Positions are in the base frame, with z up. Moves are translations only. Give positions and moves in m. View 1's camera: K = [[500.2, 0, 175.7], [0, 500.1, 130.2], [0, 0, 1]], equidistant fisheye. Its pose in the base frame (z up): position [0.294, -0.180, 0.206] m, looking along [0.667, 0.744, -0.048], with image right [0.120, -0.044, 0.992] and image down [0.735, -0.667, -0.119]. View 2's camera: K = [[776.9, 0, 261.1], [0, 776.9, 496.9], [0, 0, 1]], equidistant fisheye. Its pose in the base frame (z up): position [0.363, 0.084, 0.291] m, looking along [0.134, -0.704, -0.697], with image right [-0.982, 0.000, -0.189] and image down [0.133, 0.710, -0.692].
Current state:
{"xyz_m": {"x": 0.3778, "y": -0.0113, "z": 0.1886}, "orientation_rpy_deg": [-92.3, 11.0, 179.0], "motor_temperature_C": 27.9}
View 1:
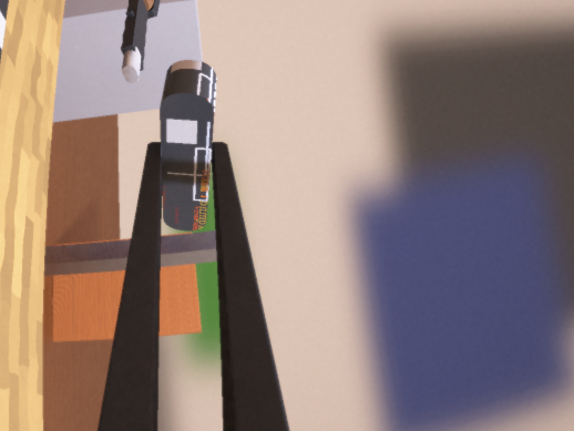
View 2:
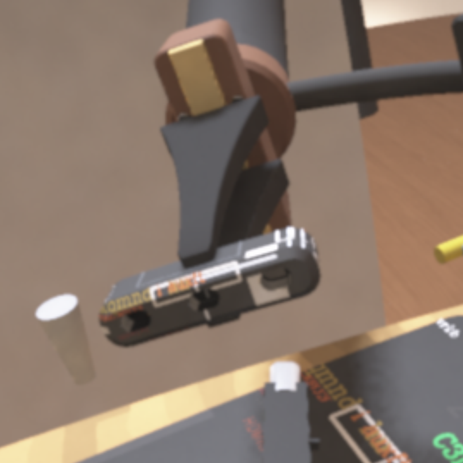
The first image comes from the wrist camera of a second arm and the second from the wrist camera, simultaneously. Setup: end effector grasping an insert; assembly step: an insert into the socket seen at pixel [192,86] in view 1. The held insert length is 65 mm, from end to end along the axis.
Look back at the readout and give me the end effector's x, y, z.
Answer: {"x": 0.3778, "y": -0.0113, "z": 0.1886}
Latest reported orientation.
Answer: [-92.3, 11.0, 179.0]
